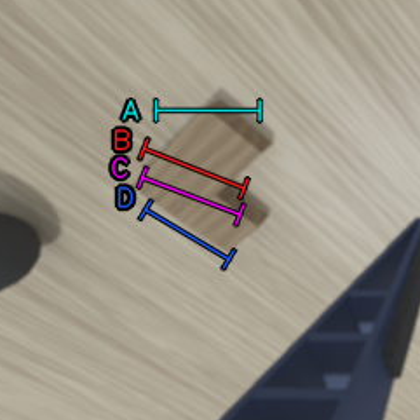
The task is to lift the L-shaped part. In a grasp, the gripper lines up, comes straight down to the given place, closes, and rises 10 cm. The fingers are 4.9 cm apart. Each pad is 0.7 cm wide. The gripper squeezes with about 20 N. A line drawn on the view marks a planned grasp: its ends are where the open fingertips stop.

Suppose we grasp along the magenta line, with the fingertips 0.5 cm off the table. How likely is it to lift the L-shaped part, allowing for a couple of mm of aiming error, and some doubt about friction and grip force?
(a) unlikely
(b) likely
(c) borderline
a
